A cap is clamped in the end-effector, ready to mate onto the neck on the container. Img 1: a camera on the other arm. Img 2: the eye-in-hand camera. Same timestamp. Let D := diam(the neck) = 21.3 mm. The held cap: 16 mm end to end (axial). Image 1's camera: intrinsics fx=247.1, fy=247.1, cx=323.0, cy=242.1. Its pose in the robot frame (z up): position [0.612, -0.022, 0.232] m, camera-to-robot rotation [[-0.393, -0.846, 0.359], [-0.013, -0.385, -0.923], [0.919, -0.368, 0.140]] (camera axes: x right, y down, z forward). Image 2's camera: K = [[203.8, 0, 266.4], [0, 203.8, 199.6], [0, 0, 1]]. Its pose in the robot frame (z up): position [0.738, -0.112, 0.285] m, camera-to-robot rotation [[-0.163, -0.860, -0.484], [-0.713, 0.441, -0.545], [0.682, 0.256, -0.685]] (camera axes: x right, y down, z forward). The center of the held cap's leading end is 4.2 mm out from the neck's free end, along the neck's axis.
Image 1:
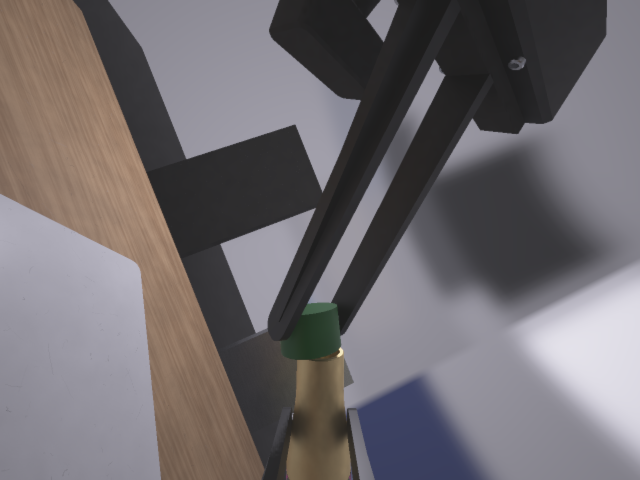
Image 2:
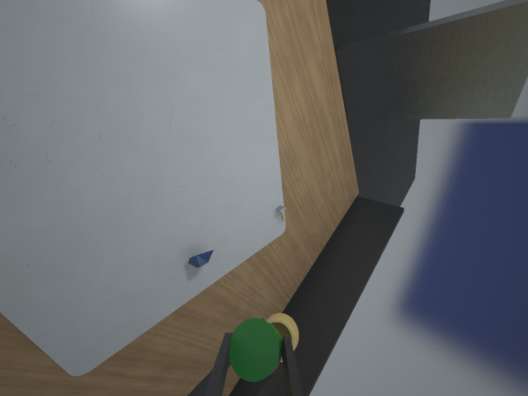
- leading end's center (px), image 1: (311, 347)
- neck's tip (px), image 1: (320, 350)
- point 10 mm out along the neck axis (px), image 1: (321, 328)
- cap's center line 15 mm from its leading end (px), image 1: (307, 311)
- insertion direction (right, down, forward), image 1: [-0.02, 1.00, -0.06]
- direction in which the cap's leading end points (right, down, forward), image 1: [0.10, 0.99, -0.08]
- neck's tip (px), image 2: (276, 339)
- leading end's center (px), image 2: (260, 347)
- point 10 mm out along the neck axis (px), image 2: (275, 341)
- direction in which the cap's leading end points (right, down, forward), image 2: [0.18, 0.57, 0.80]
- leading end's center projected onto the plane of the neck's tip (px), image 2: (261, 346)
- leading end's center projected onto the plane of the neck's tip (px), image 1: (311, 358)
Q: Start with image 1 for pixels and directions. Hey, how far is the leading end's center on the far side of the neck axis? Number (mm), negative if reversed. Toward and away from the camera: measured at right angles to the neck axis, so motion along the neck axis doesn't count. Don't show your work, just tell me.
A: -8.4
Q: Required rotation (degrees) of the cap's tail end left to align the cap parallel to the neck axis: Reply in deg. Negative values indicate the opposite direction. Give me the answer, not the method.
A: -7.0
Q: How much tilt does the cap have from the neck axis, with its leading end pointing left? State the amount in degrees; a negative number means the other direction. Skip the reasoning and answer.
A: -7.0
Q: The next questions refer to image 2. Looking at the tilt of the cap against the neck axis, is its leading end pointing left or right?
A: right
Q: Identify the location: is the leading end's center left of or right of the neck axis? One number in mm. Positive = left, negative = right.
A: +8.8
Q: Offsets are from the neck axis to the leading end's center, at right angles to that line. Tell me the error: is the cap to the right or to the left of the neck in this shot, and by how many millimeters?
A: To the left, 8.8 millimeters
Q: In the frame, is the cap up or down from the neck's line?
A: It's down from the line in the frame.
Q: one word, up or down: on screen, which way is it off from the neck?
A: down
